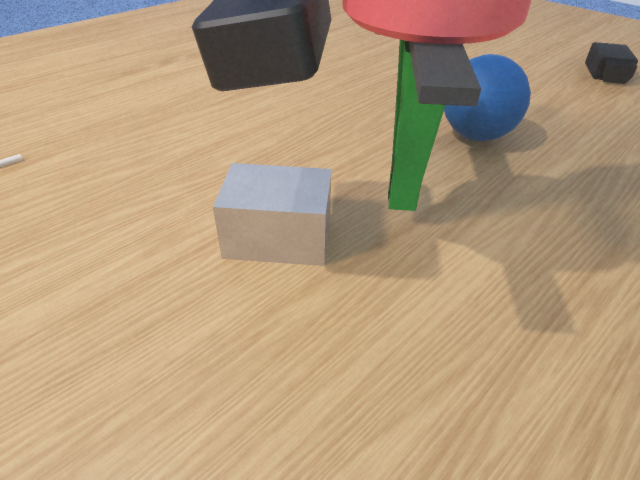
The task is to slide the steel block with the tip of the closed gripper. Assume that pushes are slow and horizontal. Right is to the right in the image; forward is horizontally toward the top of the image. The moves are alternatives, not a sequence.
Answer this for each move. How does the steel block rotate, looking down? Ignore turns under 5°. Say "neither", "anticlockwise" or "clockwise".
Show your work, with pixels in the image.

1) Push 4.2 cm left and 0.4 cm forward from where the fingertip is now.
Center of mass: (277, 213)
Path: (401, 201) to (317, 196)
Looking along the push, its line passes 1.7 cm right of the center of mass.
Pushing on the right turns it counterclockwise.
Answer: anticlockwise

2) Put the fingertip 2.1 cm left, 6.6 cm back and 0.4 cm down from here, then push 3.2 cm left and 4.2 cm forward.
Center of mass: (277, 213)
Path: (369, 306) to (294, 237)
The line of the push goes through the center of mass.
The fingertip meets that side 42° from head-on, so it slides along it, and the force ends up right of the center of mass.
That turns it counterclockwise.
Answer: anticlockwise

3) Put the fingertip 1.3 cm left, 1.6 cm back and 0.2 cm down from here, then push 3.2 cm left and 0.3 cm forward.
Center of mass: (277, 213)
Path: (378, 225) to (311, 220)
The line of the push goes through the center of mass.
That leaves almost no lever to turn it.
Answer: neither

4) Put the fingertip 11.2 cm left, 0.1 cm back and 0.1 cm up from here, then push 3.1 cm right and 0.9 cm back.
Center of mass: (277, 213)
Path: (178, 199) to (237, 210)
Looking along the push, its line passes 0.3 cm right of the center of mass.
That leaves almost no lever to turn it.
Answer: neither

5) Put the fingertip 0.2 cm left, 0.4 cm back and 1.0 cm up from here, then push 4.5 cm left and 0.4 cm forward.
Center of mass: (277, 213)
Path: (401, 188) to (308, 183)
Looking along the push, its line passes 1.3 cm right of the center of mass.
Pushing on the right turns it counterclockwise.
Answer: anticlockwise

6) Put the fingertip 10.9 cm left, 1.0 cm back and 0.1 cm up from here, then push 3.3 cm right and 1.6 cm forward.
Center of mass: (277, 213)
Path: (181, 209) to (252, 190)
Looking along the push, its line passes 2.3 cm left of the center of mass.
Pushing on the left turns it clockwise.
Answer: clockwise

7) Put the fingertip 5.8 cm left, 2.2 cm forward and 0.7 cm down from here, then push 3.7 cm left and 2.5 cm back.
Center of mass: (277, 213)
Path: (289, 186) to (214, 214)
Looking along the push, its line passes 2.5 cm right of the center of mass.
Pushing on the right turns it counterclockwise.
Answer: anticlockwise

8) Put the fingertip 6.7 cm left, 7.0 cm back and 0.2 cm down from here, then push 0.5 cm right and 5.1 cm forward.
Center of mass: (277, 213)
Path: (254, 309) to (275, 227)
The line of the push goes through the center of mass.
That leaves almost no lever to turn it.
Answer: neither
